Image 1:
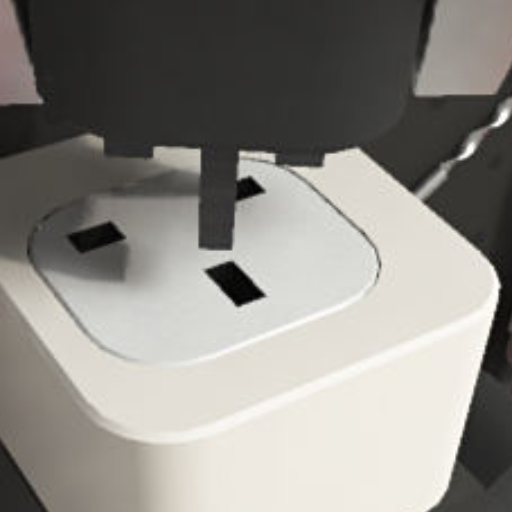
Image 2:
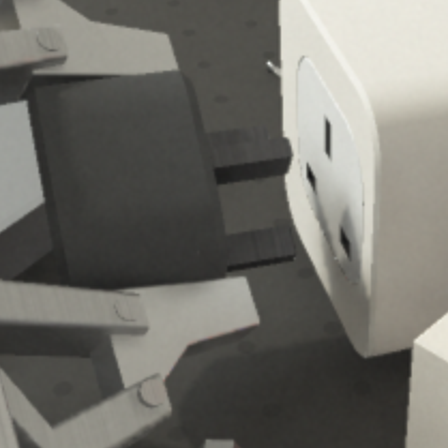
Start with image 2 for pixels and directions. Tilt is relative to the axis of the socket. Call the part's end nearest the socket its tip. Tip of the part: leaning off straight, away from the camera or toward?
Toward
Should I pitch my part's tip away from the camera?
Yes.
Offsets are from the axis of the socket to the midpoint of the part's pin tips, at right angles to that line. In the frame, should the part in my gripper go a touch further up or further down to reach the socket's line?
down
